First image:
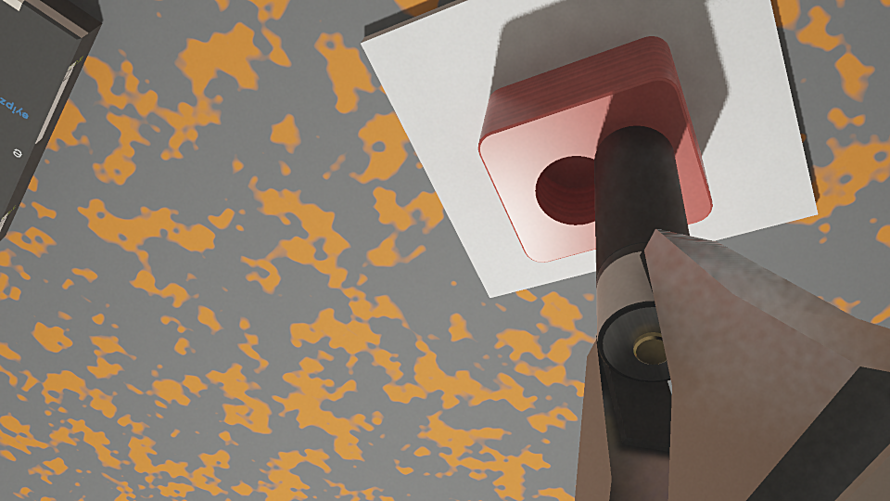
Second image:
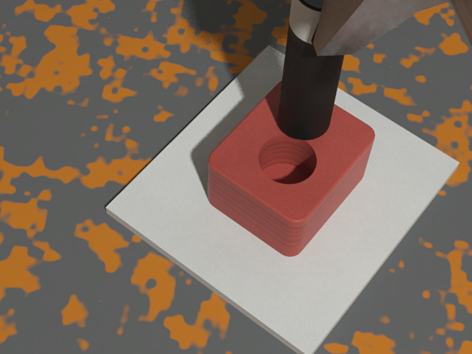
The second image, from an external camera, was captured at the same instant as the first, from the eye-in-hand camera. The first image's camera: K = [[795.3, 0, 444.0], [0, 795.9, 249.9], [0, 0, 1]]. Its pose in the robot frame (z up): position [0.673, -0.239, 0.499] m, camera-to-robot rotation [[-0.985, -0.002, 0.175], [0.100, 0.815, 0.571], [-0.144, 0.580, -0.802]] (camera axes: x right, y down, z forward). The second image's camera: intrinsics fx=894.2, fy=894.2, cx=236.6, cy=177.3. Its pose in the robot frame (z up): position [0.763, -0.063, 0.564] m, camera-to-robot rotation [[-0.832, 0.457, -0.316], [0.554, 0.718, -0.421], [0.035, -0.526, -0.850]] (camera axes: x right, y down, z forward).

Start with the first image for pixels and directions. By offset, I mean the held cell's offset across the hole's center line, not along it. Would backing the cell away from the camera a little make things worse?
No

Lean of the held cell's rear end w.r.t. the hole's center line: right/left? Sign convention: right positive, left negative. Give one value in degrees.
0

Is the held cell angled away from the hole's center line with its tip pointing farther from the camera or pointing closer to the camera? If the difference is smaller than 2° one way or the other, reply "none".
none

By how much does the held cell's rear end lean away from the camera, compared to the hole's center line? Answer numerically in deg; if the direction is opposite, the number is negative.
0

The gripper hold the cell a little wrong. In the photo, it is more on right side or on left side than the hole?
Right side

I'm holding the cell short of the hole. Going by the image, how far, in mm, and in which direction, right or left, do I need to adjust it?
10.8 mm, left
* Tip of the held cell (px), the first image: [634, 160]
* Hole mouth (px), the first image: [575, 191]
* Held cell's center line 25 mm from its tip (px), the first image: [641, 237]
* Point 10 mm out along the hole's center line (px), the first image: [575, 220]
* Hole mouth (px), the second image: [287, 159]
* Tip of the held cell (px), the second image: [303, 119]
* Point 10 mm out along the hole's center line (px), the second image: [290, 137]
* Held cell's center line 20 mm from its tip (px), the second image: [311, 72]
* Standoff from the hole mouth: 1.5 mm
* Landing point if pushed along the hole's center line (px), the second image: [303, 122]
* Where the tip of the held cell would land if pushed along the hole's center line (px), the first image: [633, 156]
